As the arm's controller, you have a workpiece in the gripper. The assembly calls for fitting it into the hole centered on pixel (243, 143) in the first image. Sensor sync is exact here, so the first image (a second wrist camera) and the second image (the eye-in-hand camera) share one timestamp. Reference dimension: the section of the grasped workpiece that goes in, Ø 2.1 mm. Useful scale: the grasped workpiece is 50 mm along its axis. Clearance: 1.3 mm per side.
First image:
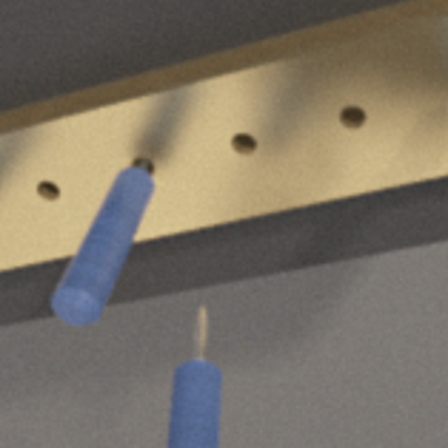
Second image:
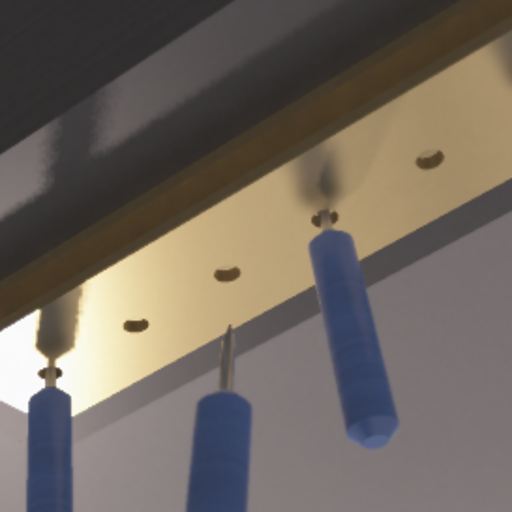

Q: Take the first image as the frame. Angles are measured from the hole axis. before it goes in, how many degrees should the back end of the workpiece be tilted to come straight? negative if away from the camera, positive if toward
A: +5°
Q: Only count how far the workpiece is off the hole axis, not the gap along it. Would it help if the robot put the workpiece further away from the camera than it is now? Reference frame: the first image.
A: No
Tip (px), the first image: (203, 305)
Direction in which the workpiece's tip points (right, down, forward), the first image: [0.00, -0.65, 0.76]
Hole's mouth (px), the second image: (227, 273)
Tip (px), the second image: (230, 325)
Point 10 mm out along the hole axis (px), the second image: (233, 321)
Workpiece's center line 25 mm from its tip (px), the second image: (219, 477)
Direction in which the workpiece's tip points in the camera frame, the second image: [0.00, -0.65, 0.76]
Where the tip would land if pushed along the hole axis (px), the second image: (213, 202)
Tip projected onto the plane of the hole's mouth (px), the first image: (227, 224)
